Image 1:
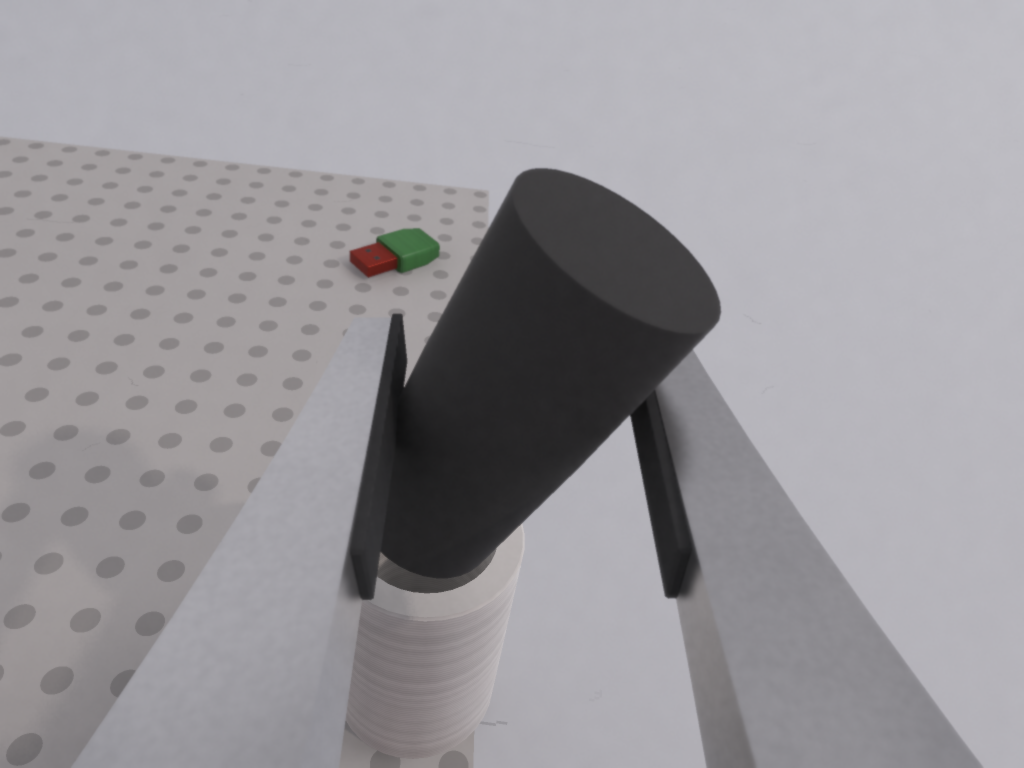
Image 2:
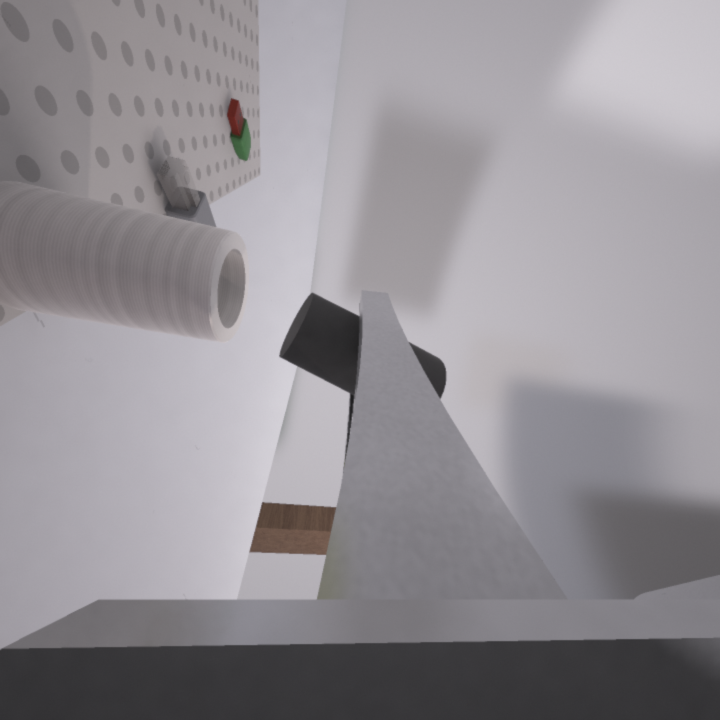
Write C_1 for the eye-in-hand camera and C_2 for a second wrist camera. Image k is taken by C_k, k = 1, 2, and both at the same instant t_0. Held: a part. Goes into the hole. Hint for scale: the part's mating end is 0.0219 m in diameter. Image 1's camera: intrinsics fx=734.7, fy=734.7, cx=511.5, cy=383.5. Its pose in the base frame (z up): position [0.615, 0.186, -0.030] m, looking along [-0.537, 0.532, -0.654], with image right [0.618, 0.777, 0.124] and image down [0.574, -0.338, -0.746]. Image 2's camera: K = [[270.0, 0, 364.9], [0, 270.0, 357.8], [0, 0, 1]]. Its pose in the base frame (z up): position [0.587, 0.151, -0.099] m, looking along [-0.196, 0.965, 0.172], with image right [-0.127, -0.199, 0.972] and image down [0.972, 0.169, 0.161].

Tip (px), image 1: (426, 511)
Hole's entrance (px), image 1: (428, 531)
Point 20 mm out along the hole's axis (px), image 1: (435, 443)
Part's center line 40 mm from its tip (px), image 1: (593, 281)
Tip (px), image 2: (295, 324)
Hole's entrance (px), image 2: (233, 289)
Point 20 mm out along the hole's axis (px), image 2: (303, 303)
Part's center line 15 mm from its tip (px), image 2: (343, 348)
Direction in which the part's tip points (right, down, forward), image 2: [-0.82, -0.42, -0.39]
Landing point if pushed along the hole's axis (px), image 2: (217, 310)
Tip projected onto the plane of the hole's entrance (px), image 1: (420, 595)

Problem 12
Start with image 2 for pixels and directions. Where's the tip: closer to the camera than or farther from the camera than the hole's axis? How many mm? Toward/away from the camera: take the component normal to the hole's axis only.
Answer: Closer, 9.9 mm

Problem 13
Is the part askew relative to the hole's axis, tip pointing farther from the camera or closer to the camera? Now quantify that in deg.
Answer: Closer, 12°

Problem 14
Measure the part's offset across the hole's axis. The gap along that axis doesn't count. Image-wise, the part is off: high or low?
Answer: Low

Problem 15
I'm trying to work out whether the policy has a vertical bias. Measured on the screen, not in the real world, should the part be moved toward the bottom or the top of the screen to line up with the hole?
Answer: Top

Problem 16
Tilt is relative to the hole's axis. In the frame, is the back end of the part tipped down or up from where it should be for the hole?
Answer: down

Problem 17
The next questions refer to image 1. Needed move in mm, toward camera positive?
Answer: -11.7 mm

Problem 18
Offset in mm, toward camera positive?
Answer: 11.7 mm
